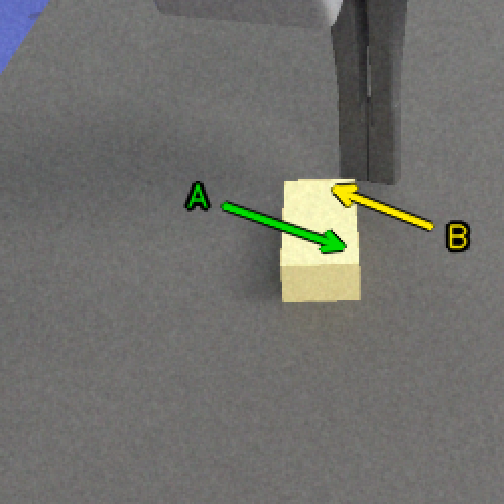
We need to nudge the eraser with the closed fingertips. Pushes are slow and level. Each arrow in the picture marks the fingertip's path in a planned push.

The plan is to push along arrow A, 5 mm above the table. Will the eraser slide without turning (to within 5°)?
No.
